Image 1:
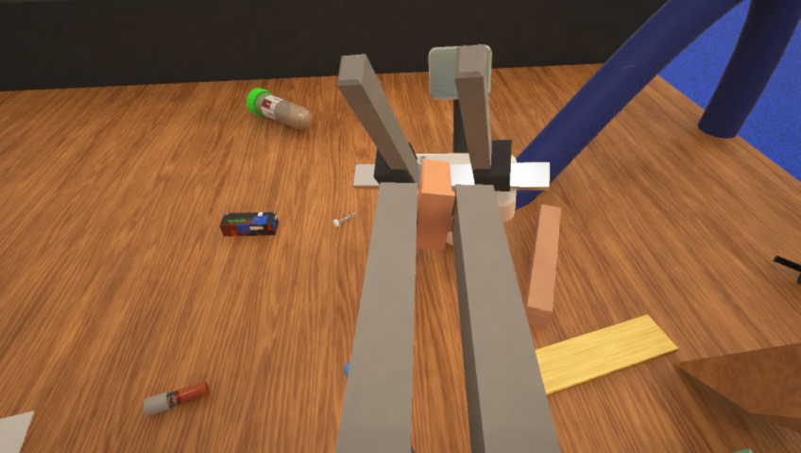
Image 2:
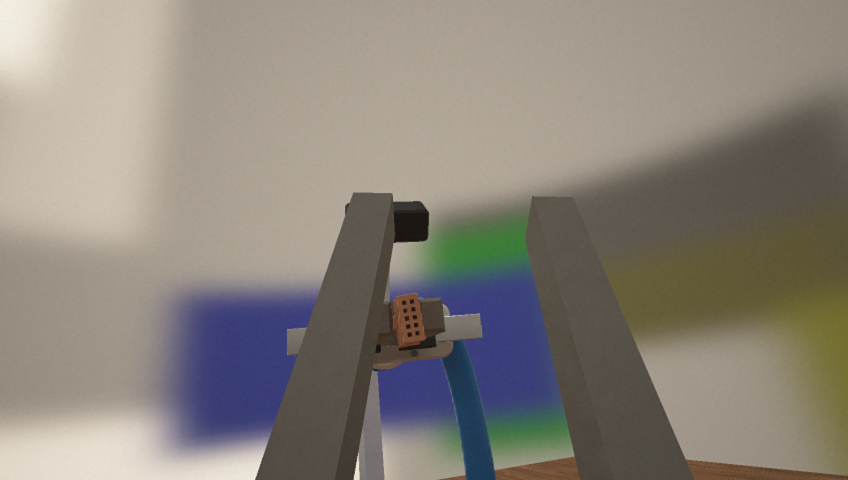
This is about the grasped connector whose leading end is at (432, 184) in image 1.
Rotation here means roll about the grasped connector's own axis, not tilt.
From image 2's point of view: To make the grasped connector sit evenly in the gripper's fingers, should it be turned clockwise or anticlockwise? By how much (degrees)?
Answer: 5° clockwise
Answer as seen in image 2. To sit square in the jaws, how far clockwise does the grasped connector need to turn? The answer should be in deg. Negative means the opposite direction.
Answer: 5
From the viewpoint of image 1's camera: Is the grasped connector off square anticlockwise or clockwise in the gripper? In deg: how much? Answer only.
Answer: 5° clockwise
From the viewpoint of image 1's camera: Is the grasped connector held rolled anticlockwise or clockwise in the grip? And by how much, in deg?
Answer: 5° clockwise
